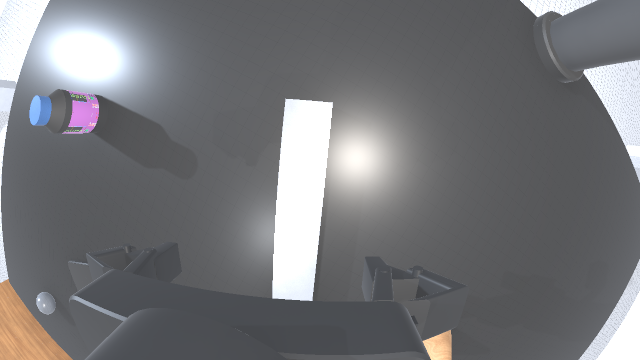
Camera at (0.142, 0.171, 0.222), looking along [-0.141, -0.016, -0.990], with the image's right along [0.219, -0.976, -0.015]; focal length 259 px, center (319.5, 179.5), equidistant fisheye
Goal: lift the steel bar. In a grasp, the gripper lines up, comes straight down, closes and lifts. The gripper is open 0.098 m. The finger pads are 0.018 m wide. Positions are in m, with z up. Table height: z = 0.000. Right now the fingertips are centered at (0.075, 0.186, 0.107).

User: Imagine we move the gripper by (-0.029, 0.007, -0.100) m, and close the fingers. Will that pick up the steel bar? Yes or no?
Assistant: Yes

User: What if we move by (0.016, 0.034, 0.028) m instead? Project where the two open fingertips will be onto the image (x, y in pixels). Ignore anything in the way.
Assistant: (100, 229) and (296, 255)
